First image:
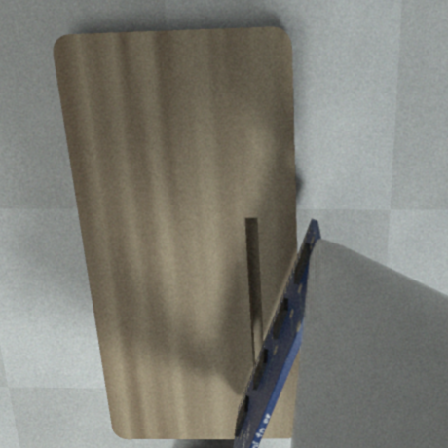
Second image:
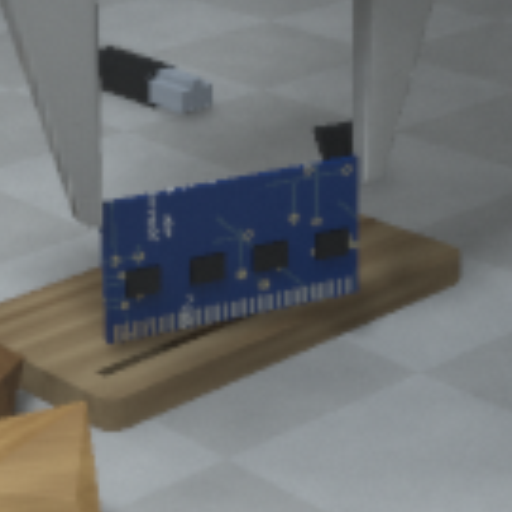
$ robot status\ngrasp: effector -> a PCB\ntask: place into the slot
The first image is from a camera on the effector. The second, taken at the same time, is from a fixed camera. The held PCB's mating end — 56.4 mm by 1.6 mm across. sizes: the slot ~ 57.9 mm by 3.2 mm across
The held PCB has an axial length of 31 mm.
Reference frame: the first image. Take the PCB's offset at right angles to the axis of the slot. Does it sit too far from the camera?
No.
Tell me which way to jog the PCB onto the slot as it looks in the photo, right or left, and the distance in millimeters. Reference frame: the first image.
Left, 4.6 millimeters
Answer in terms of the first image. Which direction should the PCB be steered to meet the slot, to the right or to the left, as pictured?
It should be steered to the left.
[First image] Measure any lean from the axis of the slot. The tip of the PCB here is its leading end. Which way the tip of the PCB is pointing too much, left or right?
It points too much to the left.
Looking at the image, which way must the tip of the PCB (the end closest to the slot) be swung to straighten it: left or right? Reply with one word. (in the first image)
right
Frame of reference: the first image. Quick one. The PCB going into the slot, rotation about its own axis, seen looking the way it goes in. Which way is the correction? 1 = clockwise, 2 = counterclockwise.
2
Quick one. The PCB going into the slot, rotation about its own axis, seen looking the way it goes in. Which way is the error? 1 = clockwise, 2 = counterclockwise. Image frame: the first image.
1
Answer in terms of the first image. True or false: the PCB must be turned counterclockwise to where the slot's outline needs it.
True
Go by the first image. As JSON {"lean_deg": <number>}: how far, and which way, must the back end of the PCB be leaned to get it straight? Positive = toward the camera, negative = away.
{"lean_deg": 2.0}
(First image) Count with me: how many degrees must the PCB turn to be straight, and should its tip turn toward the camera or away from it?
2.0 degrees, away from the camera.
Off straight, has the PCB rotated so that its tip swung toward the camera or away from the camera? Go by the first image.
Toward the camera
